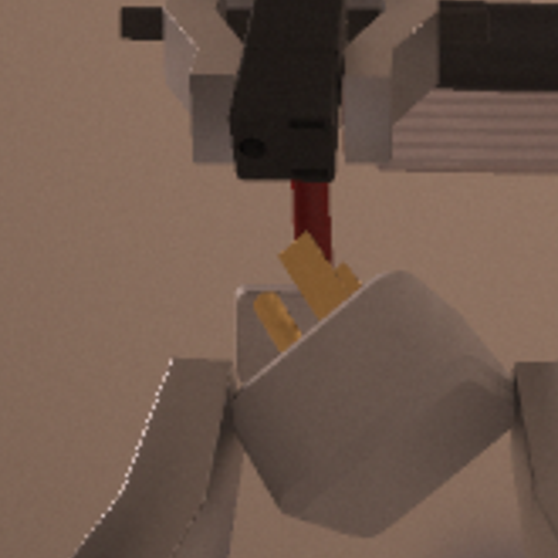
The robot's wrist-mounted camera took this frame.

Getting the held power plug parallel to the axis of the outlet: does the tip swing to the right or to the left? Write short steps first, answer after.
Tip at (290,278)
30 mm back along its center line: (377,409)
If it were straight, that would be at (277,427)
The difference has a component of 98.4 px to the right
At about 6.7 px/mm, that's 98.4 / 6.7 = 14.7 mm
Its back end leans asin(14.7 / 30) = 29° that way, so its tip points to the left
Answer: right
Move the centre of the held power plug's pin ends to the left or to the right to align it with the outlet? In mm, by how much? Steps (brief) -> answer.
Tip at (290,278), outlet at (282,148)
Gap along the axis ≈ 34.3 mm
Pushed straight in, it lands at (303,143)
Its miss has a component of 20.4 px to the right
Scale that way ≈ 5.19 px/mm
Offset = 20.4 / 5.19 = 3.9 mm
Answer: 3.9 mm left
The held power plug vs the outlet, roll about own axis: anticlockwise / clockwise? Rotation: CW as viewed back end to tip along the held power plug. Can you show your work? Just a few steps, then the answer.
Across its tip, its midline runs from (254,308) to (326,247)
Matched to the outlet, that would run from (245,295) to (333,261)
So it's rolled about 30° anticlockwise
Answer: anticlockwise
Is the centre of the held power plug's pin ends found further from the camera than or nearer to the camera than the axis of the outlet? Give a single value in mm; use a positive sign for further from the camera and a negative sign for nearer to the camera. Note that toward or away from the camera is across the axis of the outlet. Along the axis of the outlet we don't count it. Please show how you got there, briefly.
Tip at (290,278), outlet at (282,148)
Gap along the axis ≈ 34.3 mm
Pushed straight in, it lands at (303,143)
Its miss has a component of 8.4 px nearer to the camera
Scale that way ≈ 3.82 px/mm
Offset = 8.4 / 3.82 = 2.2 mm
Answer: -2.2
